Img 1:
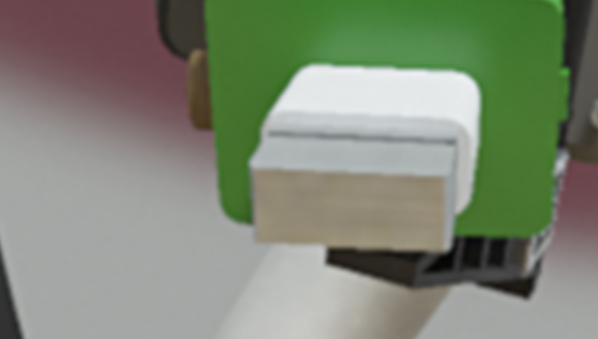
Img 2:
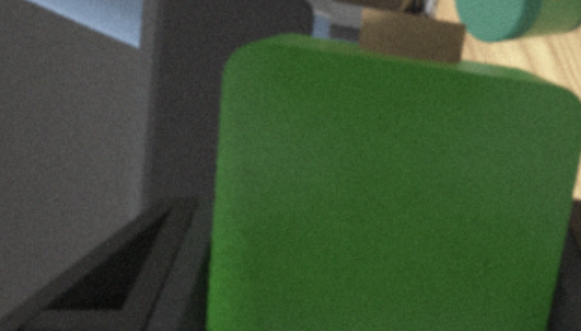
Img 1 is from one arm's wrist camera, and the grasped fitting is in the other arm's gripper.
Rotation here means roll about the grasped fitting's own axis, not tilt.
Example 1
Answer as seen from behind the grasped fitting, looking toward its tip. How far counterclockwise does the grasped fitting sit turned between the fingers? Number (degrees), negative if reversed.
-7

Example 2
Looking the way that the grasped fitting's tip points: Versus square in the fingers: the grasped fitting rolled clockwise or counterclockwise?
clockwise

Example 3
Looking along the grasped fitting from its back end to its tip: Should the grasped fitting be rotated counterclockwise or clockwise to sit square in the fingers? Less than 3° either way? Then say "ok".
counterclockwise

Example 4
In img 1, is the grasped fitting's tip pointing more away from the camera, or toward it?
toward
